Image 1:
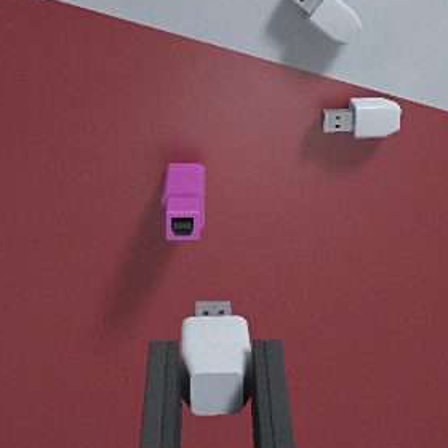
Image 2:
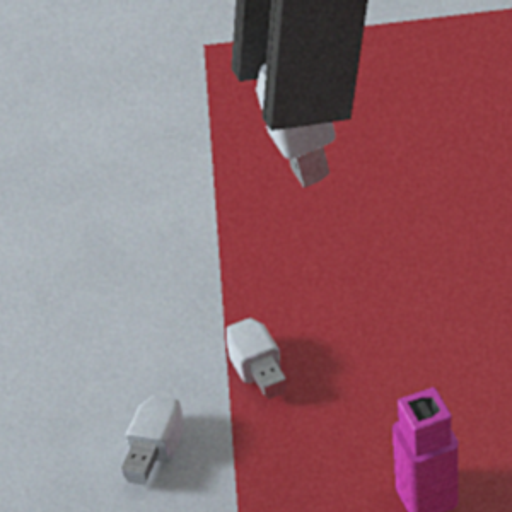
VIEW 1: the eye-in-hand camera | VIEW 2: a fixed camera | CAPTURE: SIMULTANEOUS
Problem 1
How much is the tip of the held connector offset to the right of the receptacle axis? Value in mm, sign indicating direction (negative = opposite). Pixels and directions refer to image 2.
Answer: -25.3
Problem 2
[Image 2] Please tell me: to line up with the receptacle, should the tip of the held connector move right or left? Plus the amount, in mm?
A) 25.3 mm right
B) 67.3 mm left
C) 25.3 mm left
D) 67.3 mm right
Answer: A
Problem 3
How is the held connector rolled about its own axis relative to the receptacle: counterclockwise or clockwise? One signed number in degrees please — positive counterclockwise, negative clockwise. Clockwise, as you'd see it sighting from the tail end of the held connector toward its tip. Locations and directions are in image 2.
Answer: 2
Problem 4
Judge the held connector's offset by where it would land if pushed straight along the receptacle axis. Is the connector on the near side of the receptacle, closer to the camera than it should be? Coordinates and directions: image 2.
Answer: No
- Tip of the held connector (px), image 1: (213,315)
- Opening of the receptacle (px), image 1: (182,226)
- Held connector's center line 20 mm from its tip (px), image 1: (215,362)
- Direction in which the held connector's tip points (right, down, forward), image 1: [-0.02, -0.26, 0.97]
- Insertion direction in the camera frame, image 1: [0.00, -0.37, 0.93]
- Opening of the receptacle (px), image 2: (424,407)
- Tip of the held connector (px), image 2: (312,173)
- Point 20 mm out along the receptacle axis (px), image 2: (423,362)
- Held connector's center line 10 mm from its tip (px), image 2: (303,141)
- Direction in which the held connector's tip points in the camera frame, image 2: [0.17, 0.60, 0.78]
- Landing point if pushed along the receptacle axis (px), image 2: (337,409)
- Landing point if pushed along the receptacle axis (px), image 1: (210,169)
